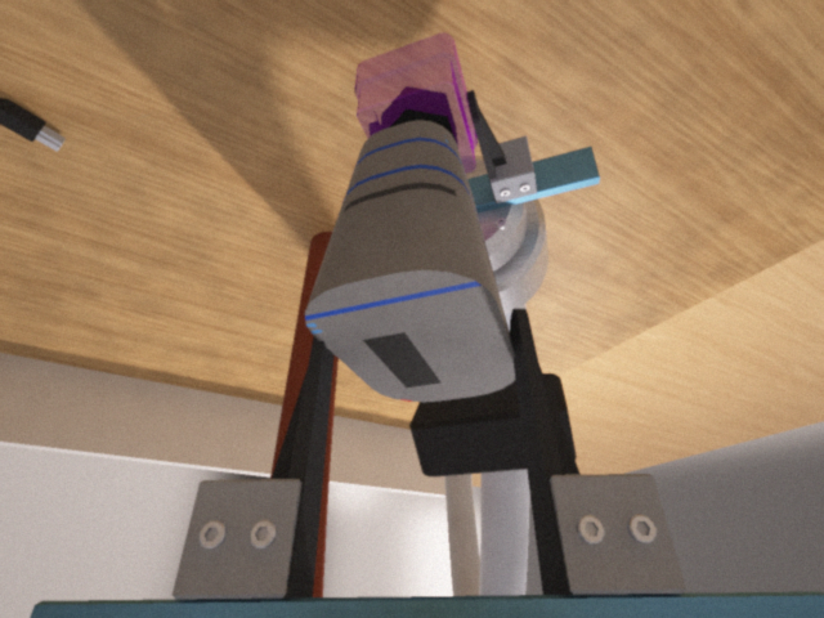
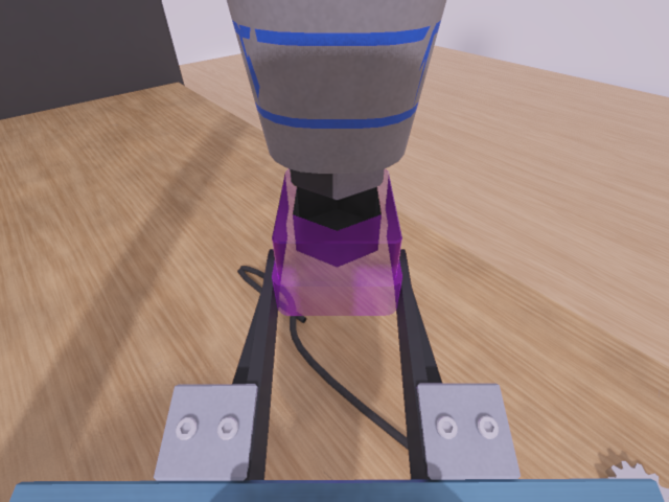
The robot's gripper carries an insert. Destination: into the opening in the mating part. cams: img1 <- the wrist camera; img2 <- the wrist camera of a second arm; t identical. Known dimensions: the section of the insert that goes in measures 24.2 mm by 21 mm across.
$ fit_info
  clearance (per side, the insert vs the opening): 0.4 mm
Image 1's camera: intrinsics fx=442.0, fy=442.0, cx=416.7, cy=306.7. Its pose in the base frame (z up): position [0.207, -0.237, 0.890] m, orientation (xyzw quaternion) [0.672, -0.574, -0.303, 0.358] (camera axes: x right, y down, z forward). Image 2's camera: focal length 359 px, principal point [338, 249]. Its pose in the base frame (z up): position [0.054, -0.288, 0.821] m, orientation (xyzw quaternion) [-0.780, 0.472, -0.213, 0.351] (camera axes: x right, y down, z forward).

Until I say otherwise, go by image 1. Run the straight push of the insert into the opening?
Yes. It's lined up and straight, so push it straight in.
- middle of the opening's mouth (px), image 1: [419, 143]
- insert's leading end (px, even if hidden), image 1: [419, 158]
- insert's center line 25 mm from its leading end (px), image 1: [421, 218]
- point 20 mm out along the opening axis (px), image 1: [420, 187]
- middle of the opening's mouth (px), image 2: [337, 199]
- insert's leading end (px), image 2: [337, 172]
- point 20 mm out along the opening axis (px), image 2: [336, 123]
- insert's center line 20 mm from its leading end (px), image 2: [336, 86]
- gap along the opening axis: 7.7 mm
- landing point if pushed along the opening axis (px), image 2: [337, 199]
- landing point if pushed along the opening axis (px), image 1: [419, 142]
